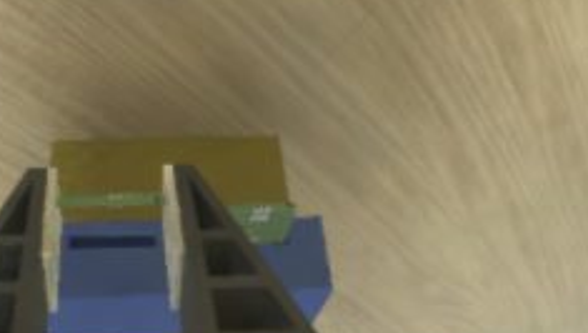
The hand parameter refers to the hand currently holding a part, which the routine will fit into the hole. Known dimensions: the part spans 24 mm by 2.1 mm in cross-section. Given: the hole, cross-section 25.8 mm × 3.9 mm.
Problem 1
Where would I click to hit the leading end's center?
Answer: (110, 197)
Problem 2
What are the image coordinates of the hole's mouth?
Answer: (112, 241)
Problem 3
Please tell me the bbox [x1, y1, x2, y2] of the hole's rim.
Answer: [69, 234, 155, 248]
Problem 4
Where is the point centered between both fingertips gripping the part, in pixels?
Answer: (110, 194)
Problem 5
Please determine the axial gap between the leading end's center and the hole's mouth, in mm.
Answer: 32.4
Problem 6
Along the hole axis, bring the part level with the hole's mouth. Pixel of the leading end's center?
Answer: (112, 253)
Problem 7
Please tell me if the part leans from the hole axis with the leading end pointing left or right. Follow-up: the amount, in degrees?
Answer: 0 degrees
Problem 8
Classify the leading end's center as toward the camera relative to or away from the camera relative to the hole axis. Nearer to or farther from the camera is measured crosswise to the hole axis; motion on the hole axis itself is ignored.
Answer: toward
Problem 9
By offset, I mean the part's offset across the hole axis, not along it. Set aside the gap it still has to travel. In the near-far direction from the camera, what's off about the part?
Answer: It's too near the camera.
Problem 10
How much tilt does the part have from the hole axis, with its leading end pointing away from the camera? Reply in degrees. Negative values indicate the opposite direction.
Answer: +32
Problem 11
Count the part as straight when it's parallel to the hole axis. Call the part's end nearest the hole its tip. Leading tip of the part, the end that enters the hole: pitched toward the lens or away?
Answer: Away
